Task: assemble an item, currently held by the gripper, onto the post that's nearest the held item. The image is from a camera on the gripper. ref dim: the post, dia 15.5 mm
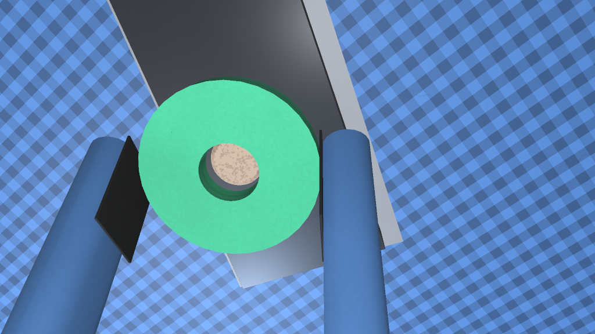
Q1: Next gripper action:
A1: It's lined up and straight, so slide it straight on.
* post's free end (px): (236, 161)
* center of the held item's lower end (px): (234, 164)
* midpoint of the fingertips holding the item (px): (230, 159)
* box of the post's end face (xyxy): [213, 139, 259, 182]
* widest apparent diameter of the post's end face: 47 px
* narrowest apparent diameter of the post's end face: 43 px
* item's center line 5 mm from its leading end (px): (230, 170)
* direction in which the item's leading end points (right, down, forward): [0.07, -0.33, 0.94]
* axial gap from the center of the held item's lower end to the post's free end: 3.2 mm
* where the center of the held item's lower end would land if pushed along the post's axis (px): (236, 160)
